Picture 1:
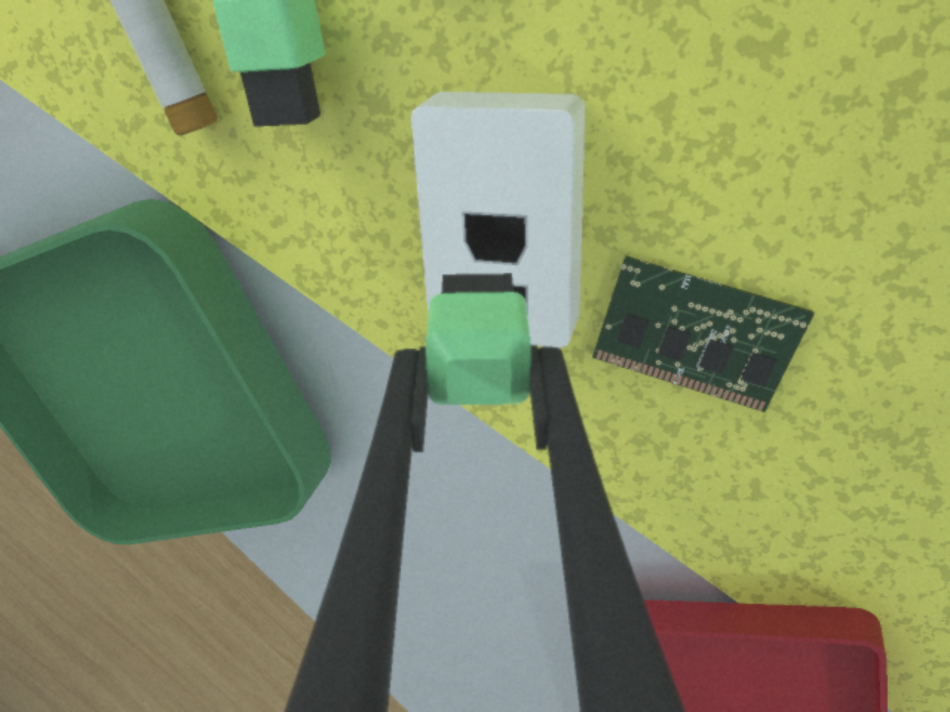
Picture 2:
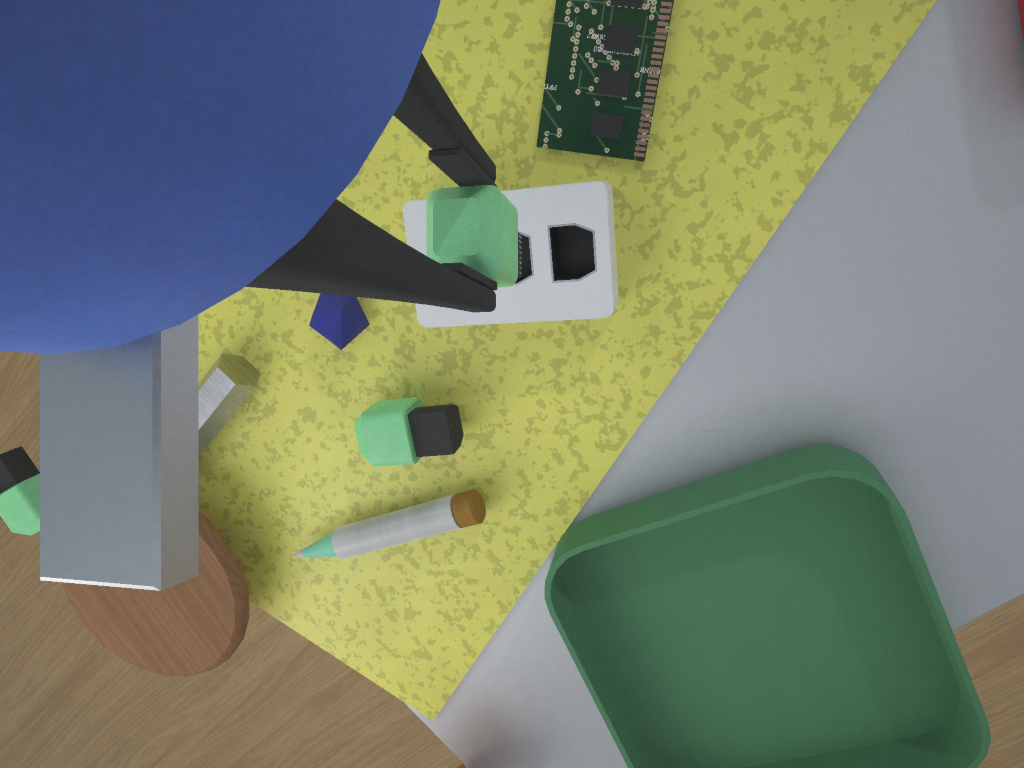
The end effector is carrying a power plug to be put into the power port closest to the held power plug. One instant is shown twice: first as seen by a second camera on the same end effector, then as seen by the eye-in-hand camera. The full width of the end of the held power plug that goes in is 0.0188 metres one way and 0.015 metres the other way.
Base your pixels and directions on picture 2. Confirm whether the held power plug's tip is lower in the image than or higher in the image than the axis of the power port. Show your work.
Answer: Leading end at [498, 257], power port at [510, 257]
Gap along the axis ≈ 31.5 mm
Pushed straight in, it lands at [520, 247]
Its miss has a component of 10.4 px up in the image
Scale that way ≈ 2.79 px/mm
Offset = 10.4 / 2.79 = 3.7 mm
Answer: higher
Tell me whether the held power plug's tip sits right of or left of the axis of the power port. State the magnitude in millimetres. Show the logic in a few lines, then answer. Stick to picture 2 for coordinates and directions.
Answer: Leading end at [498, 257], power port at [510, 257]
Gap along the axis ≈ 31.5 mm
Pushed straight in, it lands at [520, 247]
Its miss has a component of 10.4 px right
Scale that way ≈ 2.69 px/mm
Offset = 10.4 / 2.69 = 3.9 mm
Answer: right, 3.9 mm
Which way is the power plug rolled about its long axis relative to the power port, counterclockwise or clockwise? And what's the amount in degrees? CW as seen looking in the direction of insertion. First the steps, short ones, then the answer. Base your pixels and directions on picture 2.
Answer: Across its leading end, its midline runs from [498, 286] to [498, 227]
Matched to the power port, that would run from [499, 286] to [497, 227]
So it's rolled about 2° clockwise
Answer: clockwise, 2°
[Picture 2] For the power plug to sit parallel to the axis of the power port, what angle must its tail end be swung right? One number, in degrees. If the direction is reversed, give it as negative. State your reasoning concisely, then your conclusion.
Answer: Leading end at [498, 257]
30 mm back along its center line: [470, 237]
If it were straight, that would be at [471, 269]
The difference has a component of 2.2 px left
At about 3.48 px/mm, that's 2.2 / 3.48 = 0.6 mm
Its tail end leans asin(0.6 / 30) = 1° that way, so its leading end points right
Answer: 1
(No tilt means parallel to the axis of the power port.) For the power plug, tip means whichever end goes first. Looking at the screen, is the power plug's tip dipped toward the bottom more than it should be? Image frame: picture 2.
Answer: Yes
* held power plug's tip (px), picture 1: [477, 297]
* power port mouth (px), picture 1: [495, 238]
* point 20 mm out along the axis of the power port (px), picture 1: [476, 265]
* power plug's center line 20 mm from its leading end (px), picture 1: [478, 334]
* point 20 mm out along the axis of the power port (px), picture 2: [496, 264]
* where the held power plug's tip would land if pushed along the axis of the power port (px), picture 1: [506, 252]
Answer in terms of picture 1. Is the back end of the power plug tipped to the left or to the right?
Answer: right
